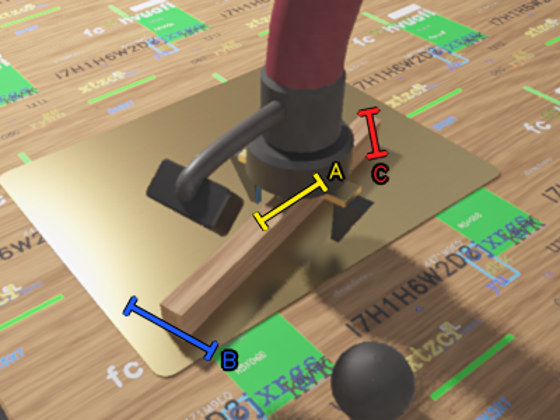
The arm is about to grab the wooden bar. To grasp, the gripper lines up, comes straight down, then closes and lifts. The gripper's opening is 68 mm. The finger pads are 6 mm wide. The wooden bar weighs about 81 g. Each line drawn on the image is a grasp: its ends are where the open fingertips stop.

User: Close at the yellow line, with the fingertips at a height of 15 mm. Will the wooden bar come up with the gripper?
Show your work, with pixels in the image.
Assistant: Open fingertips: [260, 221] and [320, 182]
Way in: a finger hits the wooden bar at [263, 212].
Answer: No.
